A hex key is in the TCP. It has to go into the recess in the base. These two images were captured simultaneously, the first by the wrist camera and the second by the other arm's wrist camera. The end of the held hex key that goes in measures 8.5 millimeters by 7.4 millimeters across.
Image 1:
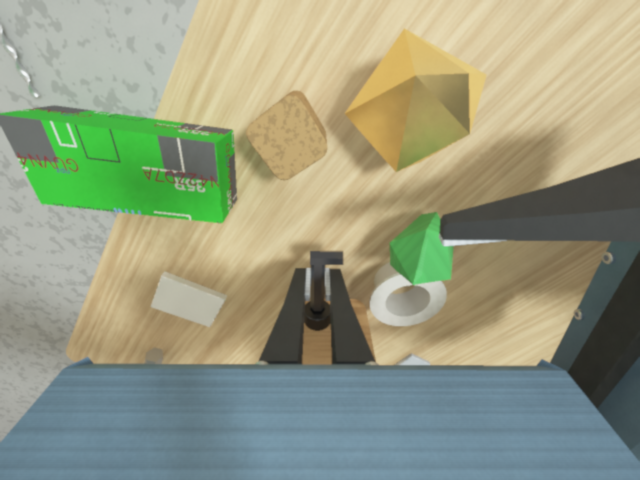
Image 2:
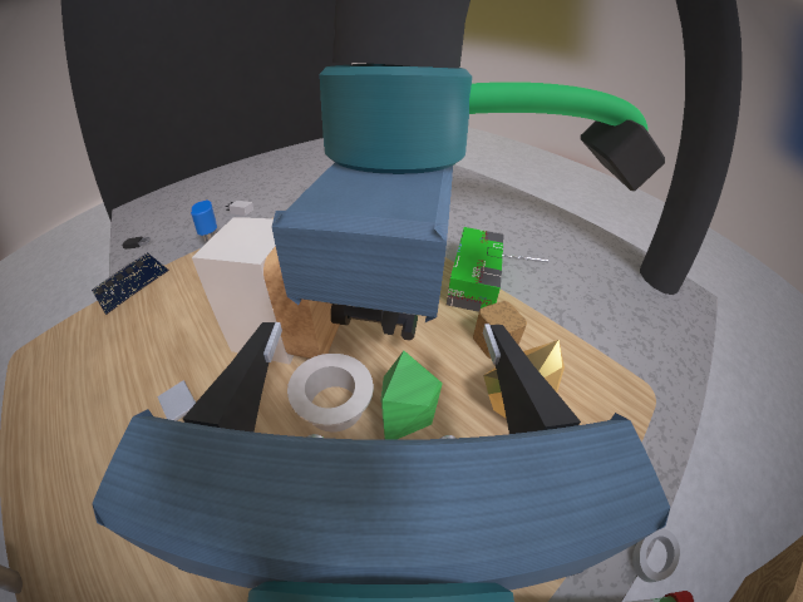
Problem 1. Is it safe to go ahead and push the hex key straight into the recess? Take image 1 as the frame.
Yes. It's lined up and straight, so slide it straight in.
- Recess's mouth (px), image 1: [317, 308]
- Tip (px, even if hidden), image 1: [317, 307]
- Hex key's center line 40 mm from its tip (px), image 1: [318, 255]
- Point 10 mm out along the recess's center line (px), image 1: [317, 297]
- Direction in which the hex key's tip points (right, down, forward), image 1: [-0.01, 0.83, 0.56]
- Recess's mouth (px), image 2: [349, 312]
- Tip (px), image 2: [351, 312]
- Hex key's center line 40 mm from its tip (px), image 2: [412, 321]
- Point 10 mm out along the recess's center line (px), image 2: [364, 314]
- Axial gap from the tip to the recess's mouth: 2 mm
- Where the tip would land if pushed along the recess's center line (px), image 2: [349, 312]
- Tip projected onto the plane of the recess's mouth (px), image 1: [317, 308]
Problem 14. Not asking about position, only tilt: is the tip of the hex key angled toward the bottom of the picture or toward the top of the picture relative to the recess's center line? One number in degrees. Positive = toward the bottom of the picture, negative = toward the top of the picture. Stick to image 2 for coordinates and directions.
0
